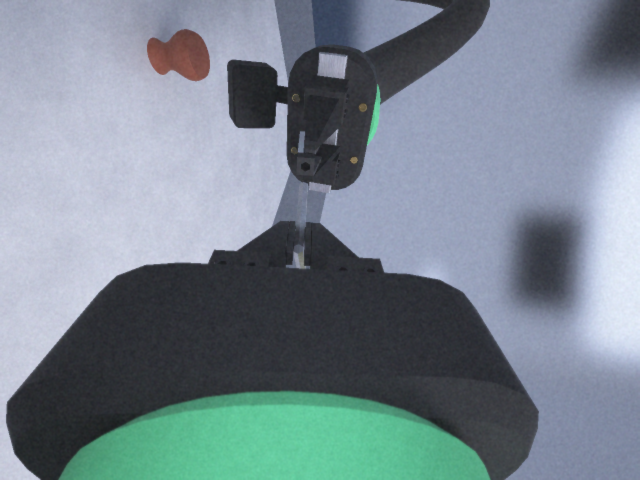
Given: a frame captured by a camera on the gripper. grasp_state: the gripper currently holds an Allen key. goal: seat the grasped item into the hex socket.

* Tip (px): (303, 185)
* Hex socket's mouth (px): (305, 166)
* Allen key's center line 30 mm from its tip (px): (299, 237)
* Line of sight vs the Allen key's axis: 46 degrees
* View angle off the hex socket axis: 24 degrees
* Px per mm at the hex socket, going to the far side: 1.9
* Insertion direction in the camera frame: [-0.02, -0.62, 0.79]
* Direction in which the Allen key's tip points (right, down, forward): [0.02, -0.83, 0.56]
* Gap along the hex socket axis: 0.0116 m
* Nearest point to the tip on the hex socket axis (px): (304, 177)
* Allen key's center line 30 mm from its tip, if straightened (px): (301, 220)
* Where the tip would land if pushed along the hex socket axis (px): (304, 174)
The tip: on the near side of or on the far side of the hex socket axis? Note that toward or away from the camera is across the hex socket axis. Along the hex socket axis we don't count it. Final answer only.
Far side
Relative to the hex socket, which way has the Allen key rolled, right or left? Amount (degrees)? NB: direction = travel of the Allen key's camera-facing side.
Hard to tell from this view: probably between 16 degrees left and 12 degrees right. I'd look again from closer, or from another side.
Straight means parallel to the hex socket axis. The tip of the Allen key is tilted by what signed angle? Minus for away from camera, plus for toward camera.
+18°
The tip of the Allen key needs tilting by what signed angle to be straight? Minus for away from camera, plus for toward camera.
-18°
